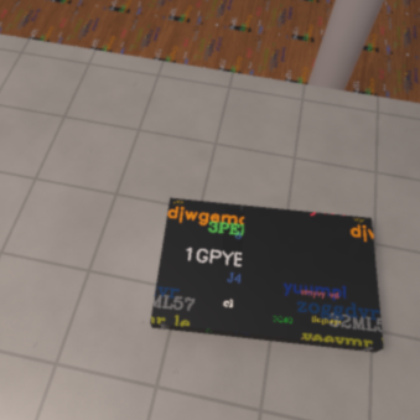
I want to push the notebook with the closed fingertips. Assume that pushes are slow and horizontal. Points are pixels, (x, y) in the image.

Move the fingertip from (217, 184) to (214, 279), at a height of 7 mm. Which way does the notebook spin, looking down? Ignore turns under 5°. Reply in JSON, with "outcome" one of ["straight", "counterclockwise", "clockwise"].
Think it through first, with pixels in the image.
In the image, it goes mostly down.
The center of mass is at (266, 270).
The push's line passes left of the center of mass.
Pushing down, left of the center of mass, turns it counterclockwise.
Answer: {"outcome": "counterclockwise"}
